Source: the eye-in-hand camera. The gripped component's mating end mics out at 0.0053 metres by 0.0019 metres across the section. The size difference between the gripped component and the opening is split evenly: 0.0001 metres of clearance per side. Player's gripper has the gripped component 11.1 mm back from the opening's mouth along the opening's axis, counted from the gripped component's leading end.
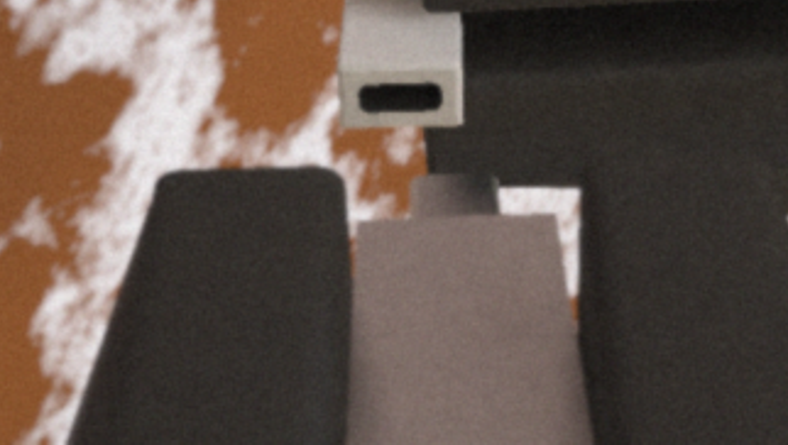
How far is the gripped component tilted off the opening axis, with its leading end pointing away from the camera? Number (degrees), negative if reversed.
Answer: 2
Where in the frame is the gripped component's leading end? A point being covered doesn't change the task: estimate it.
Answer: (453, 187)
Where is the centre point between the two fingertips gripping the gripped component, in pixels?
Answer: (466, 309)
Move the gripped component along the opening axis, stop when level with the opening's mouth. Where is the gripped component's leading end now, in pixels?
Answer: (452, 94)
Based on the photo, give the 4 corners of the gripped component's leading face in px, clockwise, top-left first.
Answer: (409, 175), (497, 171), (498, 200), (410, 203)
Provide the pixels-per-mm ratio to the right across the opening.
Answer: 15.0
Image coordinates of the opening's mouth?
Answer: (400, 97)
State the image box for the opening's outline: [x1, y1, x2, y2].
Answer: [357, 82, 442, 113]
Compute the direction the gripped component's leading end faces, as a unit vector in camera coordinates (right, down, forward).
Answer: [-0.04, -0.30, 0.95]
